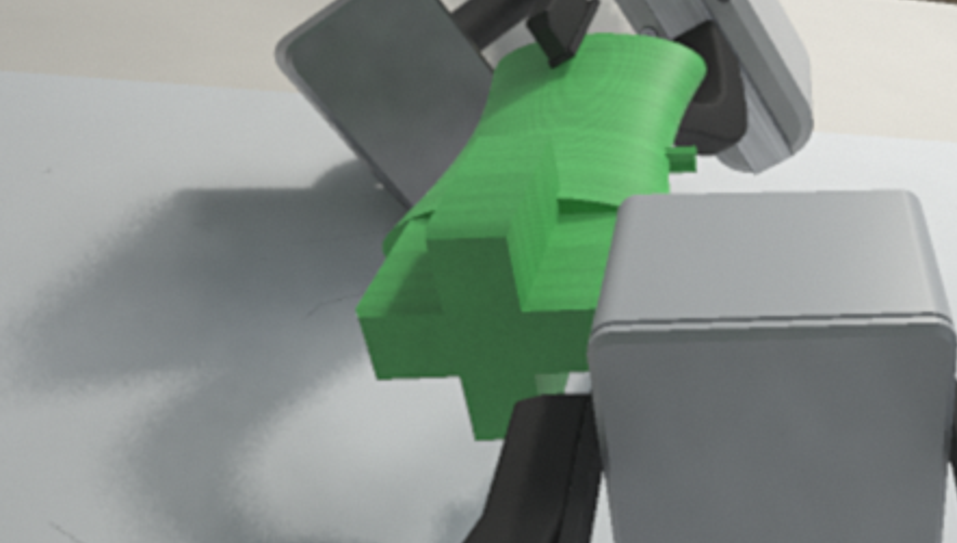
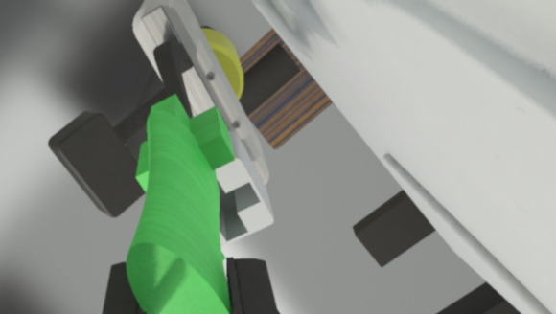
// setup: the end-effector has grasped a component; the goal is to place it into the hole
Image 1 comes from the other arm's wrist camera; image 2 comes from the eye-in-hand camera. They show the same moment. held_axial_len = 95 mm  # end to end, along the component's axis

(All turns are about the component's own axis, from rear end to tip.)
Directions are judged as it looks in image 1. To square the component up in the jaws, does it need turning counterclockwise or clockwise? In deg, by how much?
Counterclockwise, 27°
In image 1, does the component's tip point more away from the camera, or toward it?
Toward
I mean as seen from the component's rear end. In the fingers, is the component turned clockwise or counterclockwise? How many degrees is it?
Counterclockwise, 27°
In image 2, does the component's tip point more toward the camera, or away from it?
Away
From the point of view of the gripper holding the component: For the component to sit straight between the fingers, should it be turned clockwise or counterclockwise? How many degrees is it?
Clockwise, 27°
